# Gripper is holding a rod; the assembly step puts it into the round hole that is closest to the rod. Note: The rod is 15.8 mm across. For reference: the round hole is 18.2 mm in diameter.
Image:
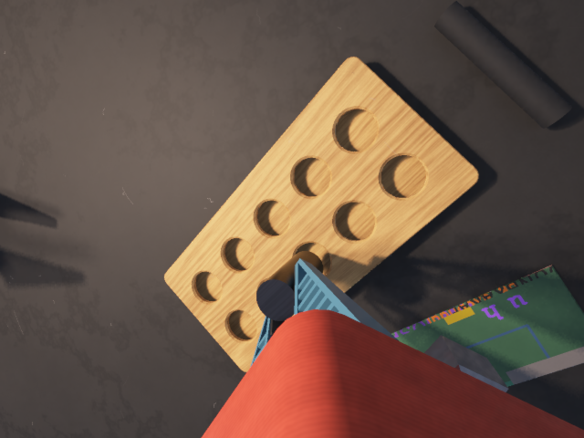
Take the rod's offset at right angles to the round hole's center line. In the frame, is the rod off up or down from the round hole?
down
